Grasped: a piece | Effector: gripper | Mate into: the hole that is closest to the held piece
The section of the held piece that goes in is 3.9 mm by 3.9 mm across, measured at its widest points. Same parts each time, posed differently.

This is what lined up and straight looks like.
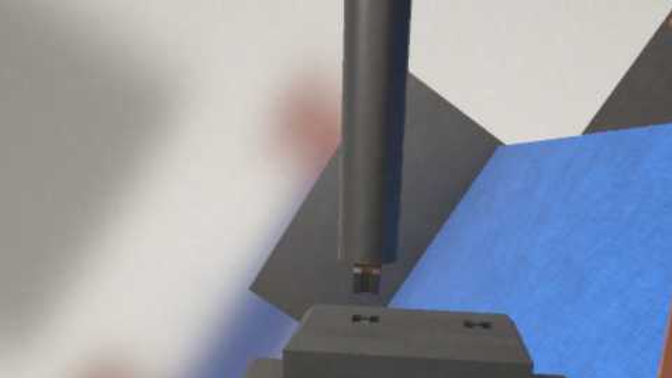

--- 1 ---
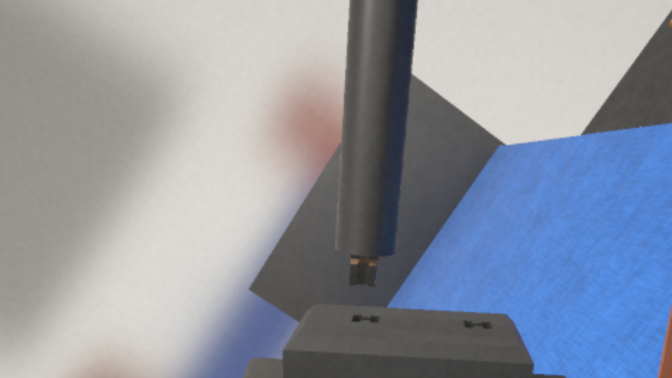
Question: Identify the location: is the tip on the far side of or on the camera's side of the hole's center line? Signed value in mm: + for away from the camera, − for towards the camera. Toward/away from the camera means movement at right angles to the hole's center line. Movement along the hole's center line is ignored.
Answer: -0.8

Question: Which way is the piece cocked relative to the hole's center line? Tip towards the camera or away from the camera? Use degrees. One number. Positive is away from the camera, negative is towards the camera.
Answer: 0

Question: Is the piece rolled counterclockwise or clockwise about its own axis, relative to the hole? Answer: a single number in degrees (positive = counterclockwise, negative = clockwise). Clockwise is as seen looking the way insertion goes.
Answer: 1

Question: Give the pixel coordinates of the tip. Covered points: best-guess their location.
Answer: (362, 283)

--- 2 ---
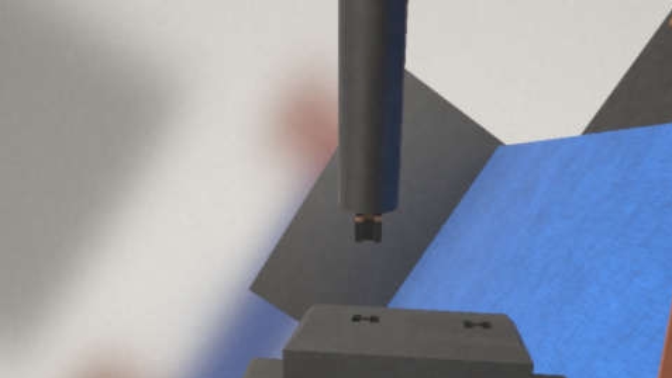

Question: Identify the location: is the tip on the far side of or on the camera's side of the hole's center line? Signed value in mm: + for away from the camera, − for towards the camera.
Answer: 1.8

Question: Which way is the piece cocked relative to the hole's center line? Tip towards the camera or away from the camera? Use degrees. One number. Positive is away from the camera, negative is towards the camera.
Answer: 9

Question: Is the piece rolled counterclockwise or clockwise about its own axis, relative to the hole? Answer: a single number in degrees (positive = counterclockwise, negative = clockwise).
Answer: 7

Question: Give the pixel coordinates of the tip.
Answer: (367, 238)

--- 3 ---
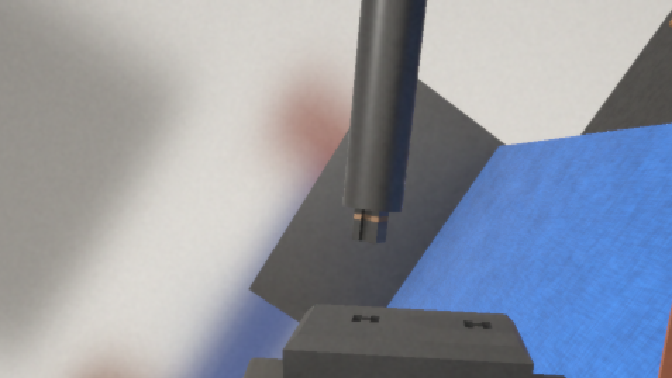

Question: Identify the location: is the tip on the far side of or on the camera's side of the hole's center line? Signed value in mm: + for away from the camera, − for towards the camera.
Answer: 1.9

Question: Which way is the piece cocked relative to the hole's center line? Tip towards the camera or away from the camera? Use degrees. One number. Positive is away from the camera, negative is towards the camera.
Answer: -1

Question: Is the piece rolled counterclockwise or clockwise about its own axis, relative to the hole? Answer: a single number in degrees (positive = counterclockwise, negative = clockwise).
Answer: -20

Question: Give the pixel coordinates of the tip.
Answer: (368, 241)
